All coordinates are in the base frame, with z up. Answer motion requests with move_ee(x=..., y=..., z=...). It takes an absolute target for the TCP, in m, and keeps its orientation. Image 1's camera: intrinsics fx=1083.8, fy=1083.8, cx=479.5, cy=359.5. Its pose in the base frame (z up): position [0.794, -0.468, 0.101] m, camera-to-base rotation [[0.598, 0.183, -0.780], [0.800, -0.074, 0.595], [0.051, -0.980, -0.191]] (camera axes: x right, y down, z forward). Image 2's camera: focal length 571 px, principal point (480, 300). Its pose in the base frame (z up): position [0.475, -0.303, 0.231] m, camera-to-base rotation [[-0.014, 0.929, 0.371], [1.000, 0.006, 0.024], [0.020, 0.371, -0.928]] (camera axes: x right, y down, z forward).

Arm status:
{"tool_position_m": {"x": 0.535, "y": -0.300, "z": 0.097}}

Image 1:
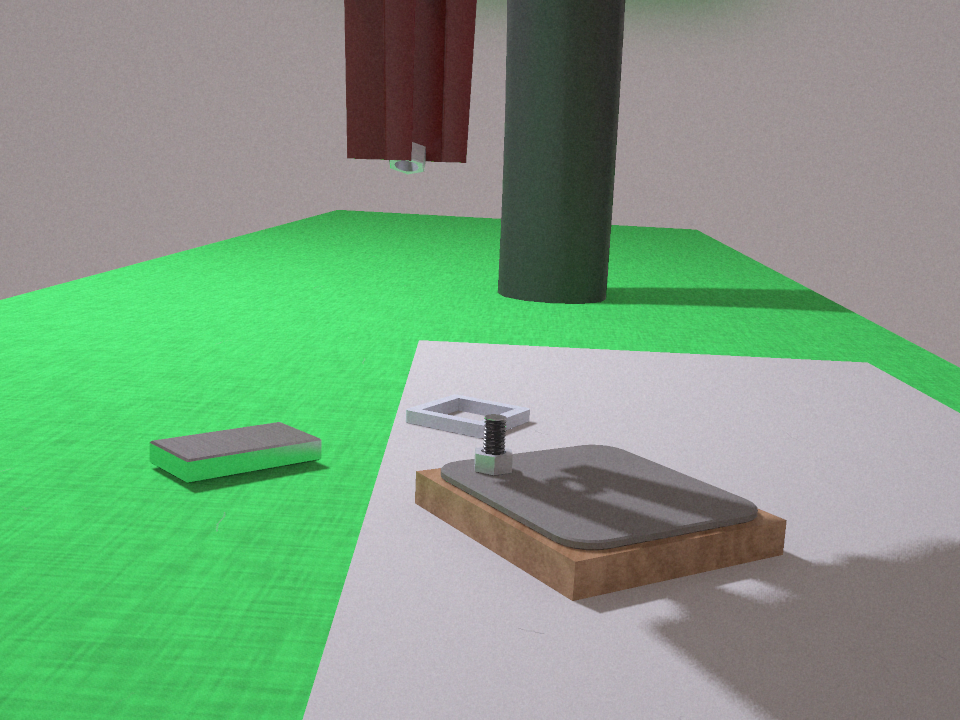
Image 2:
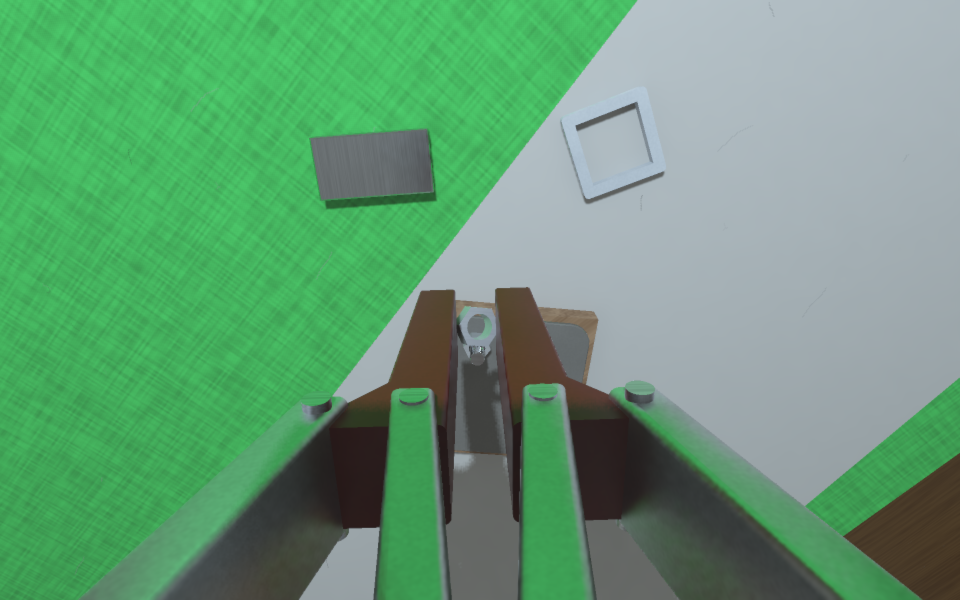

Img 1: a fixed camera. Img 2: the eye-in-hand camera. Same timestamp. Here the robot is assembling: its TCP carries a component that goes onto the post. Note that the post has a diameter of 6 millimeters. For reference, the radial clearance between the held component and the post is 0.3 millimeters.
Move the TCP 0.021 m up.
move_ee(x=0.535, y=-0.300, z=0.118)
